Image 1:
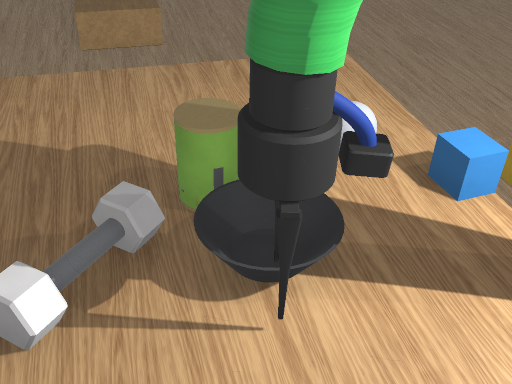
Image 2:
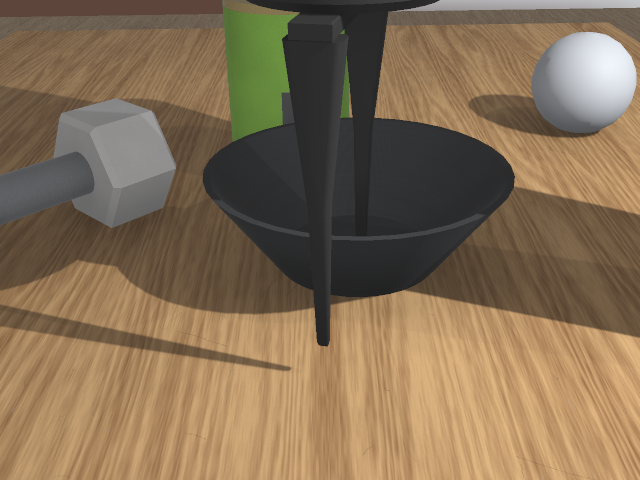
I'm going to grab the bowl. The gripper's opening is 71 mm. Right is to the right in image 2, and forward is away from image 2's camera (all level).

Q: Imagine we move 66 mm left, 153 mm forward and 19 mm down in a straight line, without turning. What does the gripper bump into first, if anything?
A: The bowl
